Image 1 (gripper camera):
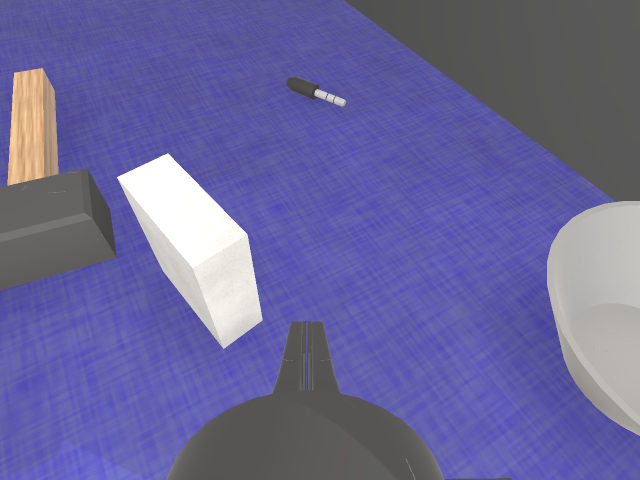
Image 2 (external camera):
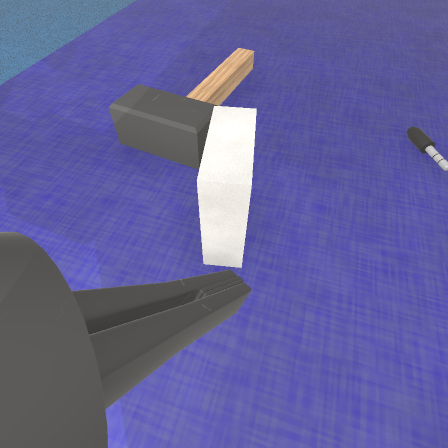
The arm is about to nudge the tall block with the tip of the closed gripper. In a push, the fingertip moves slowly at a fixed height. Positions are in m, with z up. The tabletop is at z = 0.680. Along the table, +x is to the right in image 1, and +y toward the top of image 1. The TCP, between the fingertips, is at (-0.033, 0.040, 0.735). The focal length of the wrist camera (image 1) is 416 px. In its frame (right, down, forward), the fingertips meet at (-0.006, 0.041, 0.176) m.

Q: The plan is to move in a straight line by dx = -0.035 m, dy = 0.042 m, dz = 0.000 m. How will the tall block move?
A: It slides, and turns counterclockwise by about 5° (seen from above).

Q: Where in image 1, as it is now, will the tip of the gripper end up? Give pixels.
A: (235, 254)

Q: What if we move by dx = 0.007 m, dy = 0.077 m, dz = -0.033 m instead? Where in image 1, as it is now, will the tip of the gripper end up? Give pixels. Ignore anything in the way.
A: (320, 241)

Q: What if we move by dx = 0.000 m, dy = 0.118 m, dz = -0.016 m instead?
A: (310, 172)
